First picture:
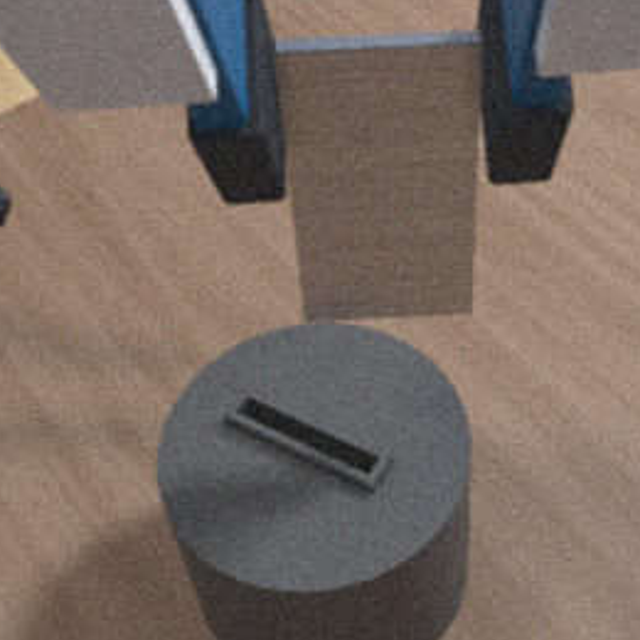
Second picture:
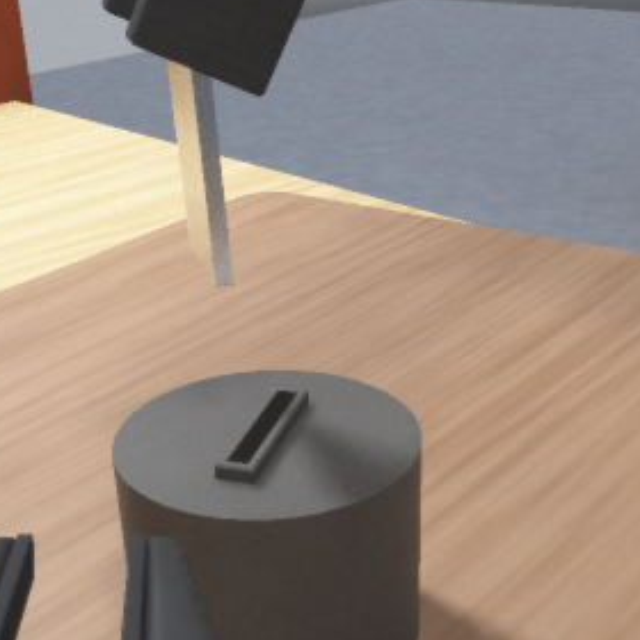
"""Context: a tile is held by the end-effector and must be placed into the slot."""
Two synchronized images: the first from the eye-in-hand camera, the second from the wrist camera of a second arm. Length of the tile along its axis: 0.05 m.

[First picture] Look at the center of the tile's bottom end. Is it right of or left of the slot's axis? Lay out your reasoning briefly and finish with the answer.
Leading end at (388, 311), slot at (306, 434)
Gap along the axis ≈ 25.0 mm
Pushed straight in, it lands at (394, 406)
Its miss has a component of 90.9 px right
Scale that way ≈ 5.93 px/mm
Offset = 90.9 / 5.93 = 15.3 mm
Final answer: Right
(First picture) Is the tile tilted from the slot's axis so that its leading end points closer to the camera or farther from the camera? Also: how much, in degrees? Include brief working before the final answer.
Leading end at (388, 311)
30 mm back along its center line: (382, 163)
If it were straight, that would be at (378, 168)
The difference has a component of 4.9 px farther from the camera
At about 5.03 px/mm, that's 4.9 / 5.03 = 1.0 mm
Its tail end leans asin(1.0 / 30) = 2° that way, so its leading end points closer to the camera
Final answer: 2° closer
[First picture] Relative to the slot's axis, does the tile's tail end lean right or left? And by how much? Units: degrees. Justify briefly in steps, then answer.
Leading end at (388, 311)
30 mm back along its center line: (382, 163)
If it were straight, that would be at (378, 168)
The difference has a component of 5.3 px right
At about 7.4 px/mm, that's 5.3 / 7.4 = 0.7 mm
Its tail end leans asin(0.7 / 30) = 1° that way, so its leading end points left
Final answer: 1° right
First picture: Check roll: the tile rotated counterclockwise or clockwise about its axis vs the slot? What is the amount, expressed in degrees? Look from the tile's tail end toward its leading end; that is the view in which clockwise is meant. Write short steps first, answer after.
Across its leading end, its midline runs from (304, 315) to (471, 307)
Matched to the slot, that would run from (317, 282) to (462, 341)
So it's rolled about 32° counterclockwise
Final answer: 32° counterclockwise
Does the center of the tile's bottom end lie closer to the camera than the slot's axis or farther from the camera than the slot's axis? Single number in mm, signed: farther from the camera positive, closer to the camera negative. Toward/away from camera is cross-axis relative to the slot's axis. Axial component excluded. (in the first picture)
3.5
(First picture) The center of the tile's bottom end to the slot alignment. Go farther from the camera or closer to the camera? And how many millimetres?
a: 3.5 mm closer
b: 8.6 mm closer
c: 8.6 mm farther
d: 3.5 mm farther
a
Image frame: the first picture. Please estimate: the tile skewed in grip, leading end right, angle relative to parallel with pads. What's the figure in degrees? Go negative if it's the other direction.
-2
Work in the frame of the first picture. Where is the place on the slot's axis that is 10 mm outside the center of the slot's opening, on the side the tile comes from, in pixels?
(300, 399)
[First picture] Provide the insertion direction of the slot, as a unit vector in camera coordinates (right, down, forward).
[0.04, 0.69, 0.73]
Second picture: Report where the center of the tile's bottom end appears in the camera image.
(210, 262)
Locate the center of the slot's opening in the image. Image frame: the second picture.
(263, 425)
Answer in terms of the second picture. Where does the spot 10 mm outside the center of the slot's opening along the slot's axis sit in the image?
(260, 372)
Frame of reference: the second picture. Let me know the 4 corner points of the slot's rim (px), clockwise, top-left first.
(277, 390), (298, 392), (247, 464), (225, 461)
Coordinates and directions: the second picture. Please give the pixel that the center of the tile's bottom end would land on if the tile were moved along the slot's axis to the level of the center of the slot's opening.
(220, 391)
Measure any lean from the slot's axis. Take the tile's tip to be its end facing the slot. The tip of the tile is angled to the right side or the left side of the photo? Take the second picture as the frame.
It is angled to the right side.
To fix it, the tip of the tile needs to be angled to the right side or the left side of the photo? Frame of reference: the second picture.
It needs to be angled to the left side.
